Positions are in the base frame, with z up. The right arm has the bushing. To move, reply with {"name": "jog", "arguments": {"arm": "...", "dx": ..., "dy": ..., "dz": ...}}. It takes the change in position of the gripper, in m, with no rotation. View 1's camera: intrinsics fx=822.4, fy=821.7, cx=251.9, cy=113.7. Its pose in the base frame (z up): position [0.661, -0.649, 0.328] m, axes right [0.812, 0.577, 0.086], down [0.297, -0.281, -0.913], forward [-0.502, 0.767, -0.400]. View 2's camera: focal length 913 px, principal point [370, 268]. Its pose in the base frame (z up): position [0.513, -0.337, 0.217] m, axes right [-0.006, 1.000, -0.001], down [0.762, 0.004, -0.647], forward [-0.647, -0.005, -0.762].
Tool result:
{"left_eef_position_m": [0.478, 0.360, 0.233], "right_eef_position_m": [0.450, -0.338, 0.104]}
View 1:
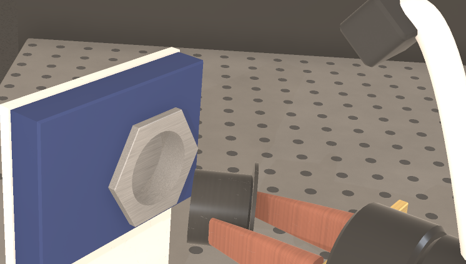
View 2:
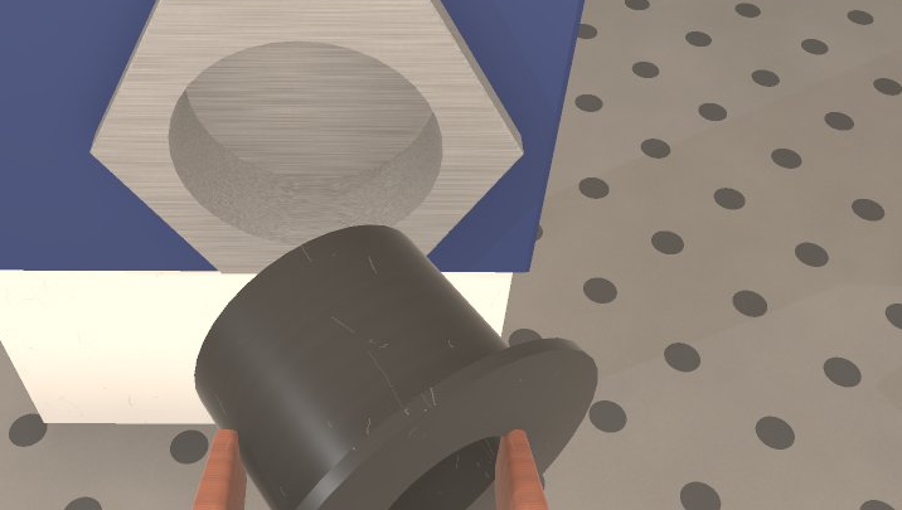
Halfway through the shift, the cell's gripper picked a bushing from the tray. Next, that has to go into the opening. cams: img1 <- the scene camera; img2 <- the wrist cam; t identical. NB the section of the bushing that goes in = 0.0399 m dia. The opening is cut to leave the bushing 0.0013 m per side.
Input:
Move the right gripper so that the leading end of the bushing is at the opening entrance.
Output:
{"name": "jog", "arguments": {"arm": "right", "dx": -0.022, "dy": -0.001, "dz": 0.015}}
